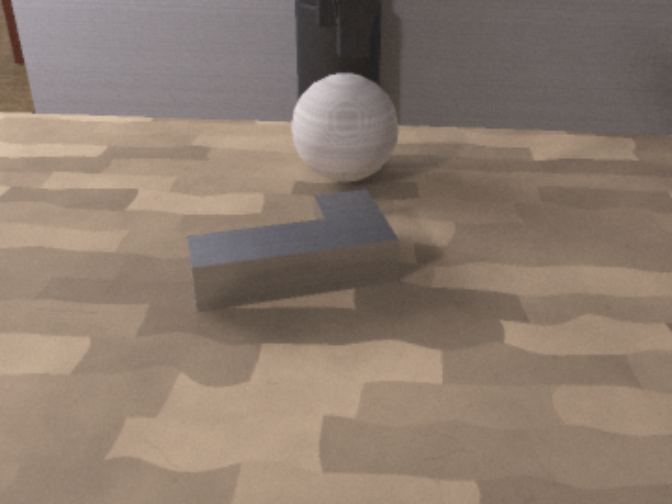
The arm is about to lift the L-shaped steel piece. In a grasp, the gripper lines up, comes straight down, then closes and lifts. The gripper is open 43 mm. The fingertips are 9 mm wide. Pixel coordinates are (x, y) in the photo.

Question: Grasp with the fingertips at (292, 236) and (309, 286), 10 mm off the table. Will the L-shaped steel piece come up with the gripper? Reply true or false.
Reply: true
